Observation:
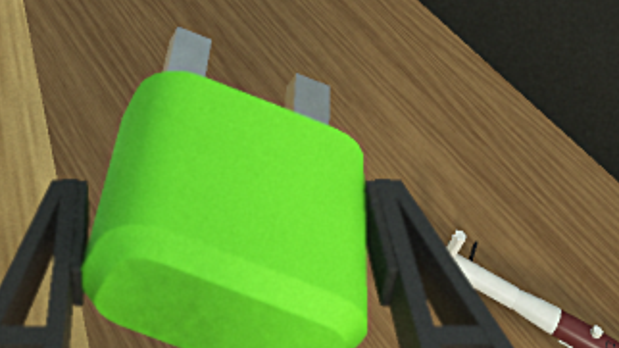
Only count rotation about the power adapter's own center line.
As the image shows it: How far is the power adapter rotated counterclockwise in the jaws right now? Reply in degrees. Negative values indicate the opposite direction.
-19
